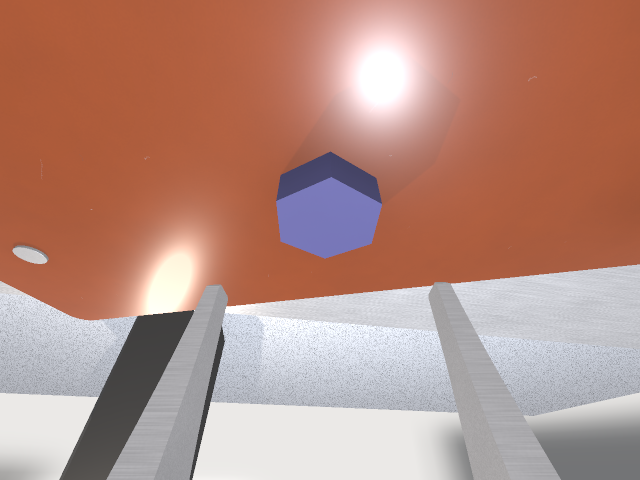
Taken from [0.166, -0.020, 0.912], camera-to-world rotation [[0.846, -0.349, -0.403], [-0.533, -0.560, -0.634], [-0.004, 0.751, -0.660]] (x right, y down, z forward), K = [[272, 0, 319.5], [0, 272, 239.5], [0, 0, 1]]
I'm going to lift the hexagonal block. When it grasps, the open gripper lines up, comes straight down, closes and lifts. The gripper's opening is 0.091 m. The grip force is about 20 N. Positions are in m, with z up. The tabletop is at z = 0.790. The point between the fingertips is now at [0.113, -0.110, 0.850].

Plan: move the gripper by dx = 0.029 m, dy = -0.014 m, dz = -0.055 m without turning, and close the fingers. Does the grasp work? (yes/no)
no
